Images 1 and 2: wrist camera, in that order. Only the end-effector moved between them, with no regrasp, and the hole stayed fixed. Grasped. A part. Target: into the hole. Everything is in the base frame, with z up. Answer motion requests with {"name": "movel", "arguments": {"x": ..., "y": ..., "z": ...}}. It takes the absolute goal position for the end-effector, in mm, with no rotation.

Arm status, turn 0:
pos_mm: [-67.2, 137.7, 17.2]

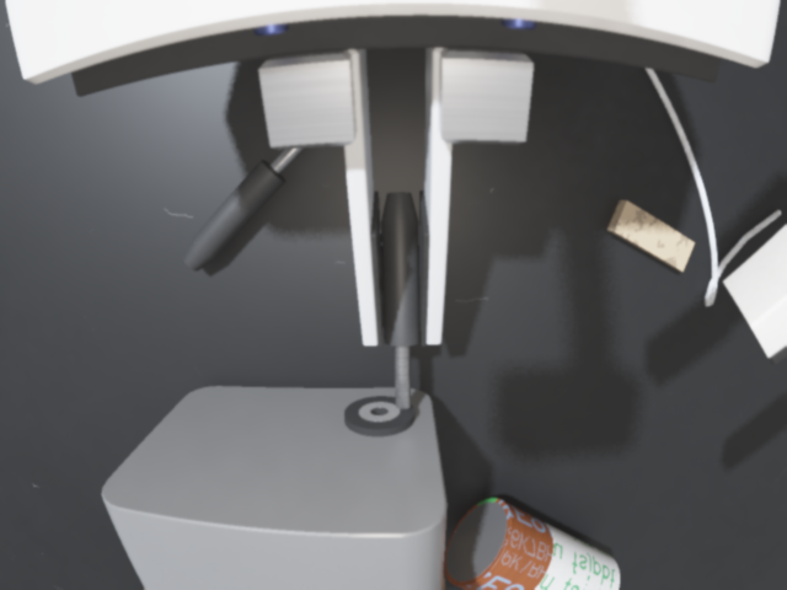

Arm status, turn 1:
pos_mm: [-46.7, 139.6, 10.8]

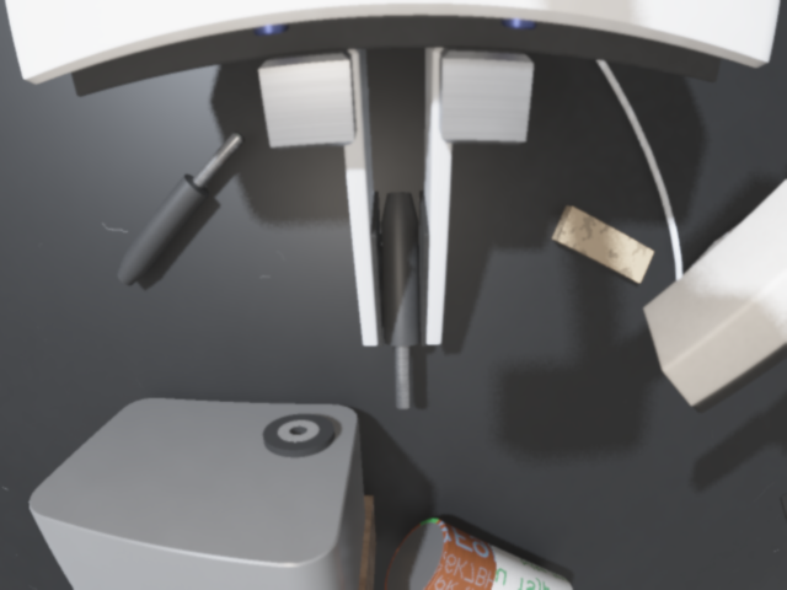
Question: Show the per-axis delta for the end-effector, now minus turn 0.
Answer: [20.5, 1.9, -6.4]
